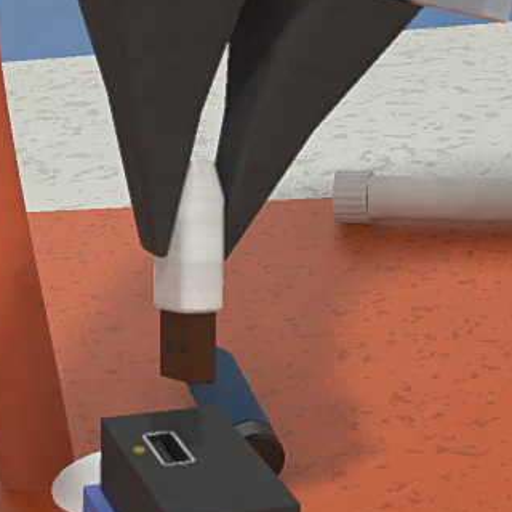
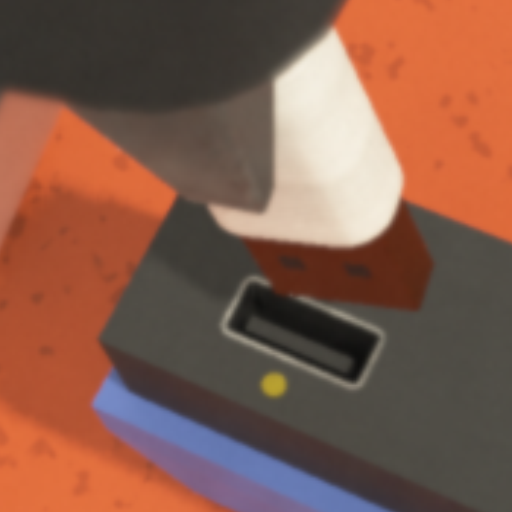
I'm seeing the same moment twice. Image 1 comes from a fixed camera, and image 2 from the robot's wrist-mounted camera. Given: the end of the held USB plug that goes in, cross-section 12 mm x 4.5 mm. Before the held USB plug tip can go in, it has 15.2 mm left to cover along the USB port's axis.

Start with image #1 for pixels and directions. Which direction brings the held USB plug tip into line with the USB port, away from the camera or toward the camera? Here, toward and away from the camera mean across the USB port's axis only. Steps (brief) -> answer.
Image #1: tip at [187, 379], USB port at [168, 448]
Image #2: tip at [354, 278], USB port at [302, 331]
Let g be the gap along the axis, d the offset away from image #1's camera, and s the offset to the right in image #1
s ≈ 3.0 mm
In image #1 it looks 11.7 mm out along the axis: 0.91 g + 0.42 d = 11.7
In image #2 it looks 2.7 mm out along the axis: 0.36 g + 0.82 d + 0.45 s = 2.7
Solving: g = 15.2 mm, d = -5.0 mm
=> away
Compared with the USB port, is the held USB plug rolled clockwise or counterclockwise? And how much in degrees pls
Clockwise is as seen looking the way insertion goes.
counterclockwise, 11 deg
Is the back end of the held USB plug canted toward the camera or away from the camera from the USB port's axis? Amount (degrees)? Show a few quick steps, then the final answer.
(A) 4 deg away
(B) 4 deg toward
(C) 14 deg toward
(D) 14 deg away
If it were straight, the held USB plug would be seen about 68° from end-on
It's seen about 82° from end-on
Its back end leans 82 - 68 = 14° away from the camera, so its tip points toward the camera
=> D
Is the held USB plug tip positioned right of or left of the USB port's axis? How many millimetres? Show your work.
Tip at [187, 379], USB port at [168, 448]
Gap along the axis ≈ 15.2 mm
Pushed straight in, it lands at [184, 460]
Its miss has a component of 17.1 px right
Scale that way ≈ 5.72 px/mm
Offset = 17.1 / 5.72 = 3.0 mm
=> right, 3.0 mm
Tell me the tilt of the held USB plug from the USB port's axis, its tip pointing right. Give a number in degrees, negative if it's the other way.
1
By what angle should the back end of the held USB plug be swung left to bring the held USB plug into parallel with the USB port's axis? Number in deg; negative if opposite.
-1
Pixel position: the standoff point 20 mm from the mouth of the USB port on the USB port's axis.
[170, 342]
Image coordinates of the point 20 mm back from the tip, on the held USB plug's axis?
[188, 261]
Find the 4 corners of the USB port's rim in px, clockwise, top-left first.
[144, 435], [171, 432], [192, 461], [165, 464]
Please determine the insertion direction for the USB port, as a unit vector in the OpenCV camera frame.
[-0.05, 0.93, 0.36]
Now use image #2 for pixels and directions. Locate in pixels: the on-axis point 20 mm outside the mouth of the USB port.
[274, 241]
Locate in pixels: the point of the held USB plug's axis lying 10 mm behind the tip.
[316, 210]
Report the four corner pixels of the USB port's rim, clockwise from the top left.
[250, 278], [382, 335], [356, 386], [223, 328]
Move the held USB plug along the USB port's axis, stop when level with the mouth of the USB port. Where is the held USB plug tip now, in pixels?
[369, 344]
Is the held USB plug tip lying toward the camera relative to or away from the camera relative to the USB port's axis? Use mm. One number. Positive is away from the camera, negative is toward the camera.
-2.6
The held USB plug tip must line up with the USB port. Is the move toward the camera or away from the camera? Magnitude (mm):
away, 2.6 mm
